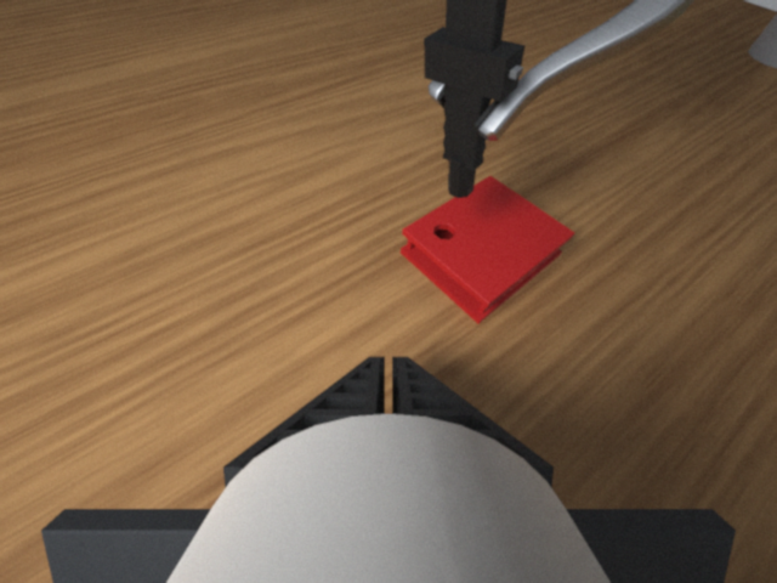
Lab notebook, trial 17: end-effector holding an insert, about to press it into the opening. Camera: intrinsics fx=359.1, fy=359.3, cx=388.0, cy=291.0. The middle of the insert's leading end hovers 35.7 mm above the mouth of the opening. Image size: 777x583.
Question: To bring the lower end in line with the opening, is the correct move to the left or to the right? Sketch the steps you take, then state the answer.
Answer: Lower end at (460, 190), opening at (444, 231)
Gap along the axis ≈ 35.7 mm
Pushed straight in, it lands at (447, 238)
Its miss has a component of 4.8 px to the right
Scale that way ≈ 1.72 px/mm
Offset = 4.8 / 1.72 = 2.8 mm
Answer: Left
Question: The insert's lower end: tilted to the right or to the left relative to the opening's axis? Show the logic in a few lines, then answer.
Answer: Lower end at (460, 190)
50 mm back along its center line: (468, 87)
If it were straight, that would be at (487, 87)
The difference has a component of 17.9 px to the left
At about 2.62 px/mm, that's 17.9 / 2.62 = 6.8 mm
Its upper end leans asin(6.8 / 50) = 8° that way, so its lower end points to the right
Answer: Right
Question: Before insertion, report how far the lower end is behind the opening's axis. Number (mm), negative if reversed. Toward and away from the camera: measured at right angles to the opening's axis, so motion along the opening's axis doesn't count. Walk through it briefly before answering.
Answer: Lower end at (460, 190), opening at (444, 231)
Gap along the axis ≈ 35.7 mm
Pushed straight in, it lands at (447, 238)
Its miss has a component of 6.3 px toward the viewer
Scale that way ≈ 1.25 px/mm
Offset = 6.3 / 1.25 = 5.0 mm
Answer: -5.0
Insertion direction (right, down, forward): [-0.04, 0.55, 0.83]
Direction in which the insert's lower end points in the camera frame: [0.10, 0.56, 0.82]
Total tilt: 8°
